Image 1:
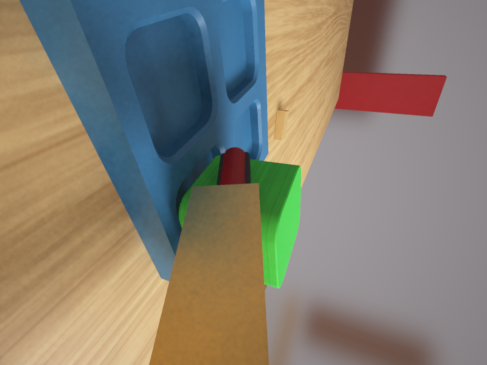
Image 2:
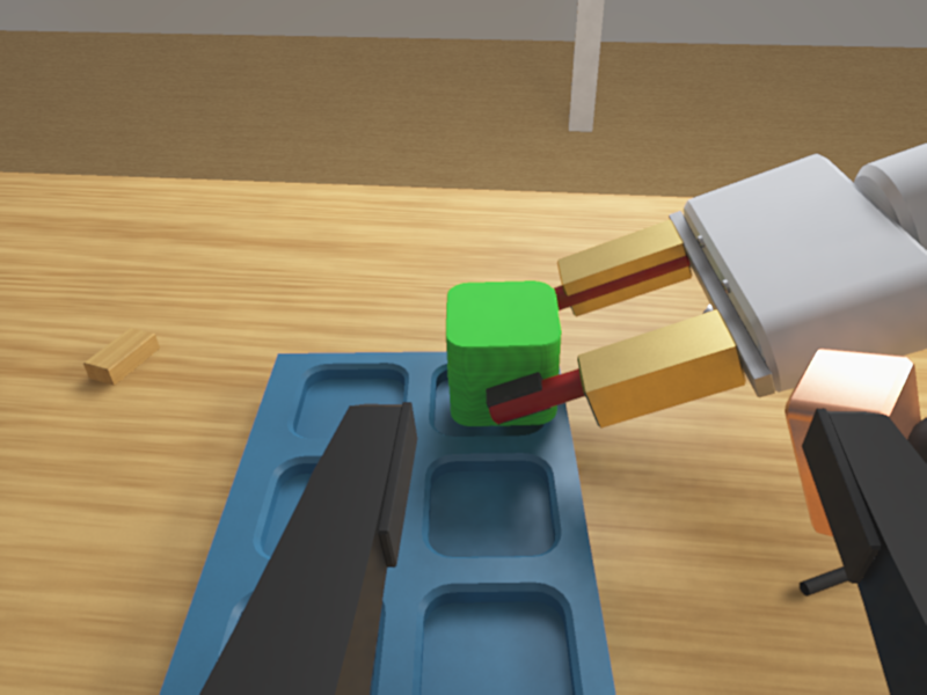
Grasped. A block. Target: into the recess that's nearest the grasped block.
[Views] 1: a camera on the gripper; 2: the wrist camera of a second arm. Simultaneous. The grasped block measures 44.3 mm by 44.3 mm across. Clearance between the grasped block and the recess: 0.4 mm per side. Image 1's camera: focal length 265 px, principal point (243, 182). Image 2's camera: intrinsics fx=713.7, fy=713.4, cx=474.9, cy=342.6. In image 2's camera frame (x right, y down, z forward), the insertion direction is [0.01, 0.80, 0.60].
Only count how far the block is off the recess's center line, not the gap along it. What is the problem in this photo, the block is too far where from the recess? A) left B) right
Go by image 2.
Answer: B
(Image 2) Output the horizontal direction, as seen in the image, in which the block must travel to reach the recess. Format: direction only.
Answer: left
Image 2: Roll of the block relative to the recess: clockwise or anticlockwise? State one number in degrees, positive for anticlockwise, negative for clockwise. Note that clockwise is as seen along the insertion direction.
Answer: 0.0
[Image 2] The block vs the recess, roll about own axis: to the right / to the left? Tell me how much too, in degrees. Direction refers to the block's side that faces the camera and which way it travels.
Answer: 0.0°
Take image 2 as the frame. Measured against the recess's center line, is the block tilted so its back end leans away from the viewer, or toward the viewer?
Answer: toward
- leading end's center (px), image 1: (209, 209)
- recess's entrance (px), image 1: (209, 199)
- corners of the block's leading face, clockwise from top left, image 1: (220, 149), (231, 210), (197, 270), (174, 207)
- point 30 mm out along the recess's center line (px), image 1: (263, 211)
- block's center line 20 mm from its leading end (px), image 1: (246, 216)
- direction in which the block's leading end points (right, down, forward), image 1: [-0.93, -0.15, 0.35]
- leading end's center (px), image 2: (502, 389)
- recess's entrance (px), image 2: (486, 396)
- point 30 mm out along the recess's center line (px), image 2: (486, 340)
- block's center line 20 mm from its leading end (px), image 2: (502, 353)
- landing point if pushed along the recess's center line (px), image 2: (502, 396)
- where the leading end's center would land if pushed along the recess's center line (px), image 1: (202, 207)
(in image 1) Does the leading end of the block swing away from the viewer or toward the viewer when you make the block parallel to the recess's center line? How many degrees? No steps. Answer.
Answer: 0.4° toward
